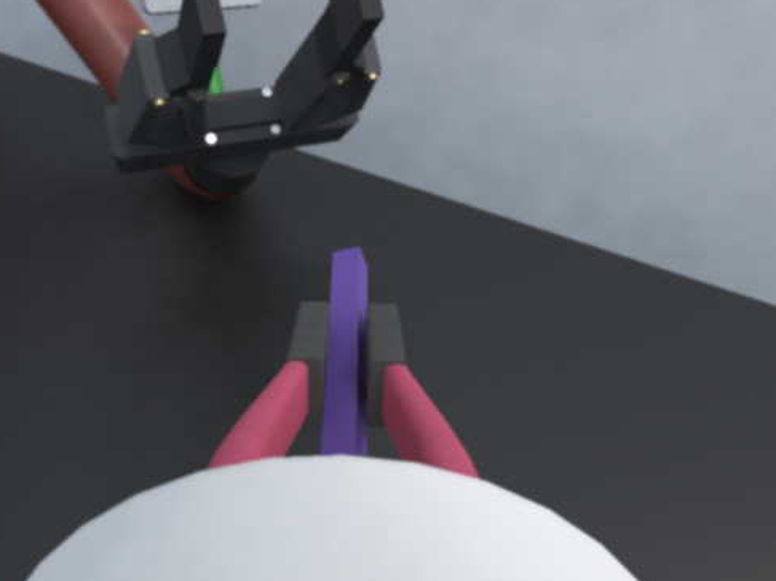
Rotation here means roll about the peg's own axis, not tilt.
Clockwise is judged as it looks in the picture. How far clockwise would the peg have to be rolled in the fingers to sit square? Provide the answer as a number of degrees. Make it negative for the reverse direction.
19
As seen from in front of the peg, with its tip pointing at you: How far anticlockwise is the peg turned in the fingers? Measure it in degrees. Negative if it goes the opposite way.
-19
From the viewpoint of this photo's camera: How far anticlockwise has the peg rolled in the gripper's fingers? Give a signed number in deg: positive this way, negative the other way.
19
